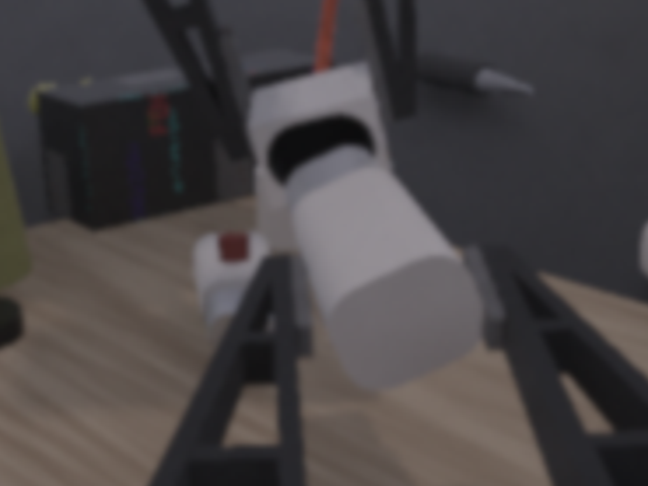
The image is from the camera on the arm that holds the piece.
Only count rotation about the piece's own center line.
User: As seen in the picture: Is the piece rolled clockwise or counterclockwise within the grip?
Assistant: counterclockwise
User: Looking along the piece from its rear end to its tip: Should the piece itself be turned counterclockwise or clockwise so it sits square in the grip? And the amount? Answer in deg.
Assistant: clockwise, 21 degrees
